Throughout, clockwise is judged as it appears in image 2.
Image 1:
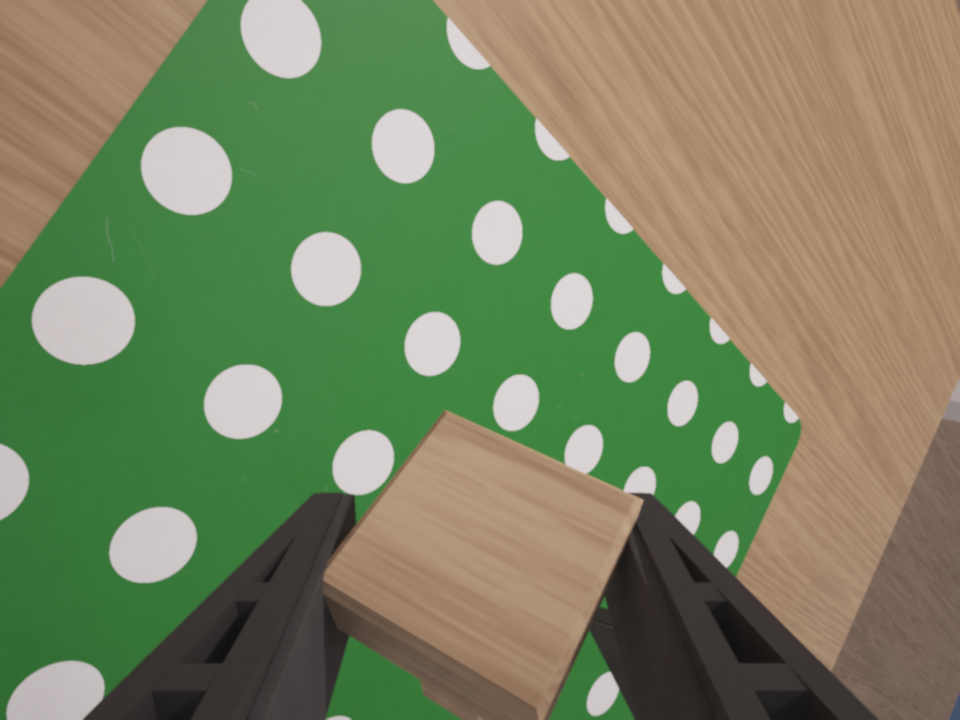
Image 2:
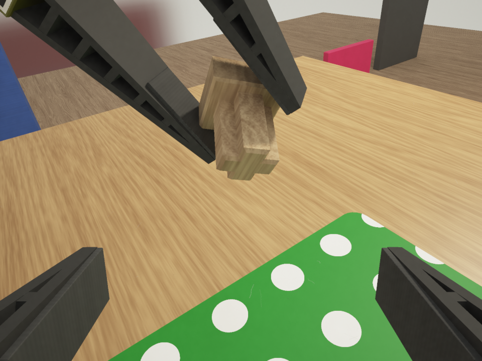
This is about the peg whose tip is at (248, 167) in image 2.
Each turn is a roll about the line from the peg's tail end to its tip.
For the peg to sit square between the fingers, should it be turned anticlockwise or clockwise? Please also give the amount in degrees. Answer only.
clockwise, 29°
